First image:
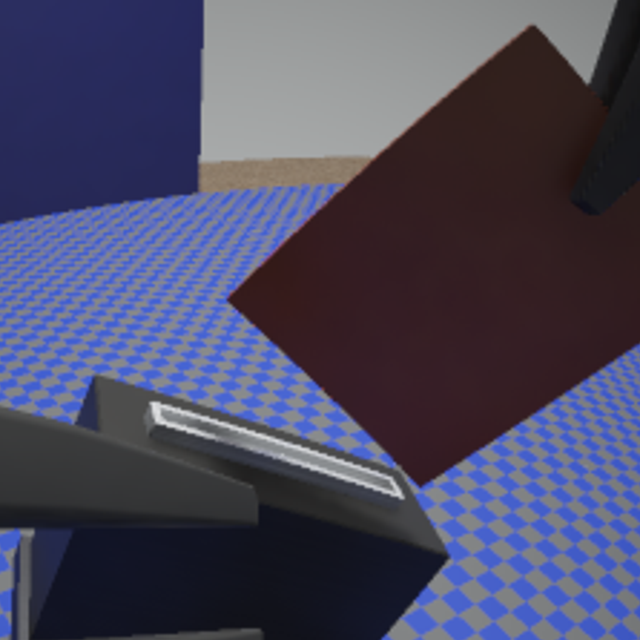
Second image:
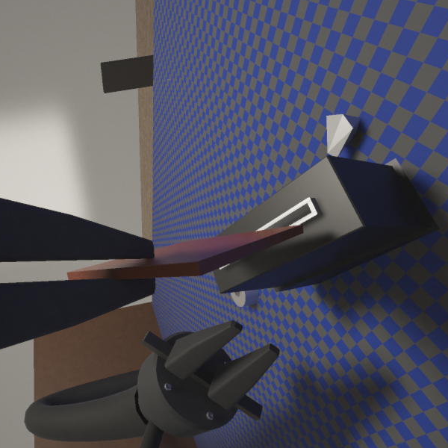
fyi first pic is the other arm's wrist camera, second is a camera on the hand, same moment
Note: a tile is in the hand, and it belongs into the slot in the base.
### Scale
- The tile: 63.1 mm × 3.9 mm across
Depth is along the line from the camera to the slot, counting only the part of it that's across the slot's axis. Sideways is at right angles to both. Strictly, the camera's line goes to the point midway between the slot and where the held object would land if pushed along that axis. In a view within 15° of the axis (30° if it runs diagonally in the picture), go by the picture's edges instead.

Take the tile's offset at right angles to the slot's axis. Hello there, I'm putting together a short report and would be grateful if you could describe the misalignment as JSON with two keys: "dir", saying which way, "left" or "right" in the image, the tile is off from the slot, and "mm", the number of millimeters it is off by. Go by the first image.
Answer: {"dir": "right", "mm": 1.6}
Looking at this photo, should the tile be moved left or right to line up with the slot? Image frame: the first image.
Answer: It should be moved left.
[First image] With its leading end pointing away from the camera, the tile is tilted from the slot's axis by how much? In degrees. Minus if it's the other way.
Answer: +7
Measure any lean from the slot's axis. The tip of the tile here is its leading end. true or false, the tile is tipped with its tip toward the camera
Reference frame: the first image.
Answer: false
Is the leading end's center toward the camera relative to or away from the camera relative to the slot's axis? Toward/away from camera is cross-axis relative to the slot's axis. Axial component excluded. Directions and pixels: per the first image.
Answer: Away
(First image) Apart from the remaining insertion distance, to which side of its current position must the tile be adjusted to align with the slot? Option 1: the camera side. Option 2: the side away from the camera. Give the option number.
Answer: 1
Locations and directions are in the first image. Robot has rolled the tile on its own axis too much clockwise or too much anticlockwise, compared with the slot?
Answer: clockwise
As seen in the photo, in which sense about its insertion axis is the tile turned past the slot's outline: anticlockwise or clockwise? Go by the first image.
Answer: clockwise
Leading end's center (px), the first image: [330, 393]
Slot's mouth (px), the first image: [287, 451]
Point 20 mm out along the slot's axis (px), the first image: [329, 382]
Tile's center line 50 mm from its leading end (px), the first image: [505, 257]
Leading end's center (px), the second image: [236, 237]
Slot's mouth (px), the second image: [257, 239]
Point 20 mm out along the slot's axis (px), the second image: [230, 239]
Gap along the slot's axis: 17.4 mm
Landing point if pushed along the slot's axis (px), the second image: [259, 237]
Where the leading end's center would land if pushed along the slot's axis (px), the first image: [294, 453]
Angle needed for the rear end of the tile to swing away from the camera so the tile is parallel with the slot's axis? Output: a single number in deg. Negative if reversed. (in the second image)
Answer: +18
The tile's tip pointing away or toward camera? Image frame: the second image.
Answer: away
